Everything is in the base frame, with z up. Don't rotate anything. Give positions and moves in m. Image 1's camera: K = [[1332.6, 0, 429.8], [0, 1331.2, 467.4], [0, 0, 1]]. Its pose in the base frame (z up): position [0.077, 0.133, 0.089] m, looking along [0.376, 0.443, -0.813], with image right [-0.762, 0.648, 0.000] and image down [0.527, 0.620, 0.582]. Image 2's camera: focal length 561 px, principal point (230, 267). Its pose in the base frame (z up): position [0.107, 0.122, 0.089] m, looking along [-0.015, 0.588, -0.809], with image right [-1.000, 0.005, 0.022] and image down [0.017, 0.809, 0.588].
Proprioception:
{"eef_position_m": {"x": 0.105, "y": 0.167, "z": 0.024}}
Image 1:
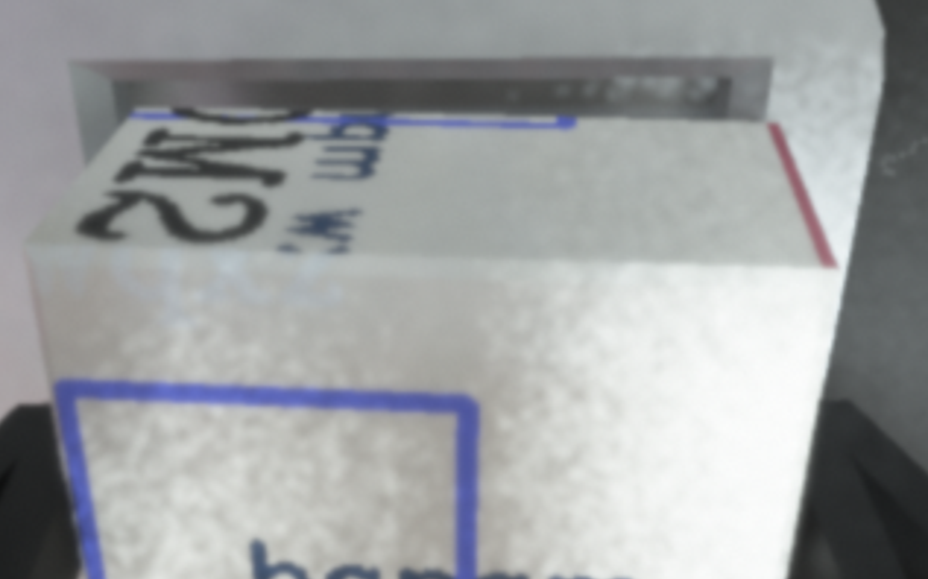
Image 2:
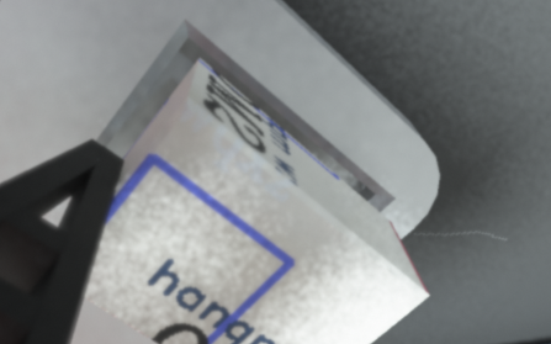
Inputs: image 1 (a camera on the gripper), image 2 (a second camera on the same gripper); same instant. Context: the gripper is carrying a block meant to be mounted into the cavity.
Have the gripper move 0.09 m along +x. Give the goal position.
{"x": 0.195, "y": 0.167, "z": 0.024}
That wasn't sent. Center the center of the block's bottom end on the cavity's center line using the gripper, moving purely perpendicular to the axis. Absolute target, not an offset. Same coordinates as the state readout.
{"x": 0.107, "y": 0.166, "z": 0.024}
